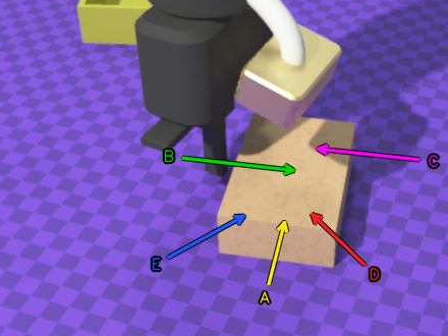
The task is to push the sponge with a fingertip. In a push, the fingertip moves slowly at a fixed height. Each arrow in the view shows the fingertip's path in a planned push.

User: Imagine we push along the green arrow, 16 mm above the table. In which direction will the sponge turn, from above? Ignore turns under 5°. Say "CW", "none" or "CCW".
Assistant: CW
